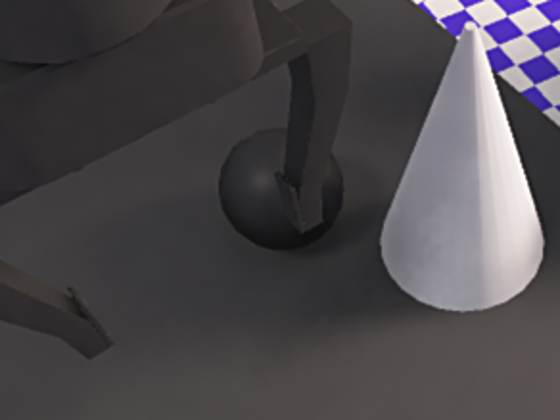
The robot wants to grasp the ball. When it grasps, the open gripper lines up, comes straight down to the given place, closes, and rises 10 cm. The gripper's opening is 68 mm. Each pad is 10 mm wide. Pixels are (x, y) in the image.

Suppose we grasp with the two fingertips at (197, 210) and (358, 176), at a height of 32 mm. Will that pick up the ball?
Yes
